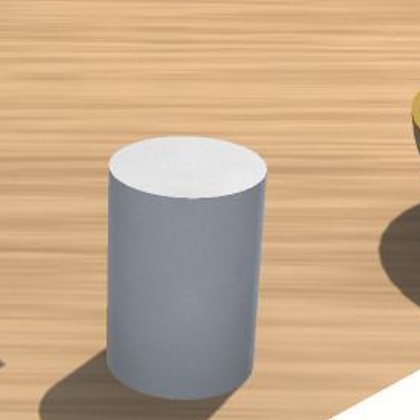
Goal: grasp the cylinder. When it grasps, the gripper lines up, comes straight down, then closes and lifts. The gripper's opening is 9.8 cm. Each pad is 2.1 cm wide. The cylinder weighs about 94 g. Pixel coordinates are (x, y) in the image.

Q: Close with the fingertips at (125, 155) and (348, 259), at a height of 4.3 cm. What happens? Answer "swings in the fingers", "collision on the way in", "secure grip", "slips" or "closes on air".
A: slips
